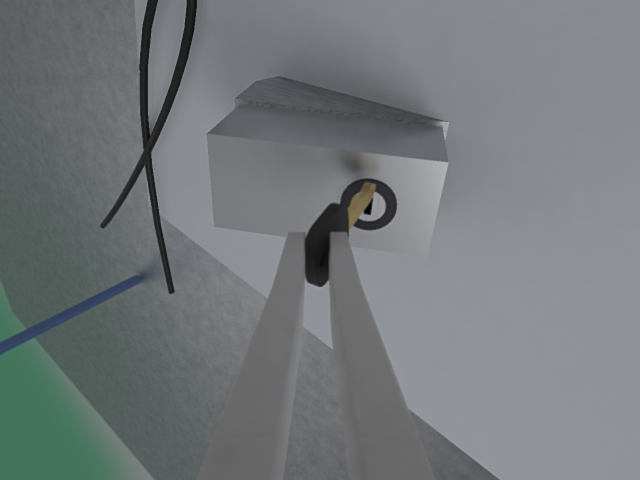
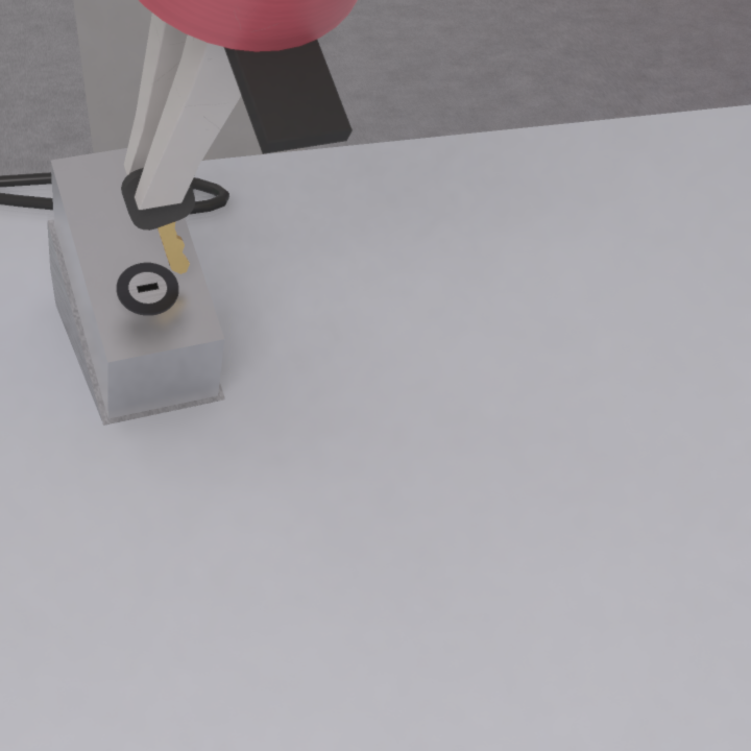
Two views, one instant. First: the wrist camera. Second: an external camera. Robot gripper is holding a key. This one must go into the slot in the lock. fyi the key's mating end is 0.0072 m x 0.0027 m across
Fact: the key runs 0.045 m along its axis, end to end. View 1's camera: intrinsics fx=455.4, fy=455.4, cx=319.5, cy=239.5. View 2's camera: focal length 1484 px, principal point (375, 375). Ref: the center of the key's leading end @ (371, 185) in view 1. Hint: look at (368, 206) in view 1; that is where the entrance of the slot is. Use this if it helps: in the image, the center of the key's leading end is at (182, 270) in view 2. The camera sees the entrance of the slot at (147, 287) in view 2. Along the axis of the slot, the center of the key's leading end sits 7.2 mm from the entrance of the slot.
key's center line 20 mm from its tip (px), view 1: (347, 218)
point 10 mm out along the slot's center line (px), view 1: (365, 218)
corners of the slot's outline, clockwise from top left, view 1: (365, 196), (373, 197), (370, 215), (363, 214)
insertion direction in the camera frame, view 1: [0.17, -0.53, 0.83]
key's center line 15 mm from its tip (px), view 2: (172, 238)
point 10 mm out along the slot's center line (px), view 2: (148, 271)
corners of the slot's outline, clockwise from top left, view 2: (136, 286), (157, 282), (159, 289), (138, 293)
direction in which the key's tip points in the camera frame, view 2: [0.15, 0.70, 0.70]
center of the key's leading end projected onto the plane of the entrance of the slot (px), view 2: (181, 282)
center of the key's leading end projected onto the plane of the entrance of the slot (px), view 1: (373, 177)

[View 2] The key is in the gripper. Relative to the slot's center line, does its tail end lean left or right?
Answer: left

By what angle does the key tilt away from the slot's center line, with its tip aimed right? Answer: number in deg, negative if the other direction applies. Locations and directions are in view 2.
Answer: 16

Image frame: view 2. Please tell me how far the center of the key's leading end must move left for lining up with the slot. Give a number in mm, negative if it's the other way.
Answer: 12

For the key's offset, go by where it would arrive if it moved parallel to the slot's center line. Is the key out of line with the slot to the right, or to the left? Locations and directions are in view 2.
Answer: right

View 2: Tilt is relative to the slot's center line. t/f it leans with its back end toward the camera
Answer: false

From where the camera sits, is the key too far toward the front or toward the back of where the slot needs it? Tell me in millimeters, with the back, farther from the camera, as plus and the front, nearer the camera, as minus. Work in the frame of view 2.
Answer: +3 mm
